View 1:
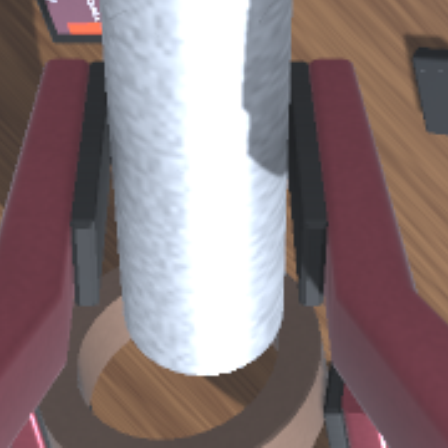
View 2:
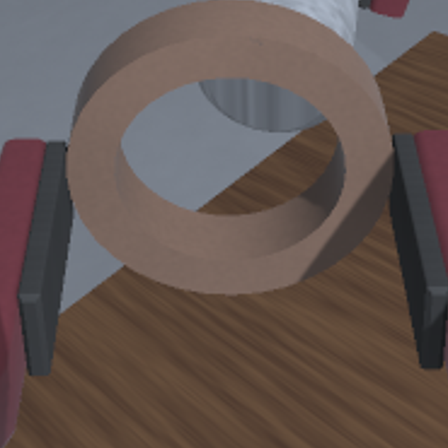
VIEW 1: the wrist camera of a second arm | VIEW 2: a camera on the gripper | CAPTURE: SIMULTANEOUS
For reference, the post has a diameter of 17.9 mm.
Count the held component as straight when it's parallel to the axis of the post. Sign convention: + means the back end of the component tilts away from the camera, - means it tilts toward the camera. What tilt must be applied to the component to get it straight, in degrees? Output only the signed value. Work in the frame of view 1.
+7
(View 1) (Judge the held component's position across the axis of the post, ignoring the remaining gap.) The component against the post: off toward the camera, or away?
away
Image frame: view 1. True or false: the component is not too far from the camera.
False
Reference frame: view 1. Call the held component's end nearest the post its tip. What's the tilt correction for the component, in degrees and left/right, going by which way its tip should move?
9° right
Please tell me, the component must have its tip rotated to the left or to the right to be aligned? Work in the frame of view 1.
To the right.
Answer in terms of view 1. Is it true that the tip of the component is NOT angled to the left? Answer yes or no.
no
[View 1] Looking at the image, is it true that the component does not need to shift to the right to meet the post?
No
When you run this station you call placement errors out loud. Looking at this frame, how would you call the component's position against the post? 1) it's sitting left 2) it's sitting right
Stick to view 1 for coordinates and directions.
1
